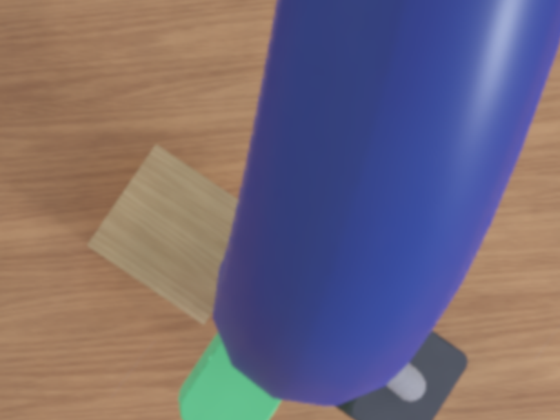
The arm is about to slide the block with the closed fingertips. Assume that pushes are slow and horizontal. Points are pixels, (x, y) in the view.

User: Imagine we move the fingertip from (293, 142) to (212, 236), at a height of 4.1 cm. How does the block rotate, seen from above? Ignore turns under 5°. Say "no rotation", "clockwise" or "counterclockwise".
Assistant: clockwise
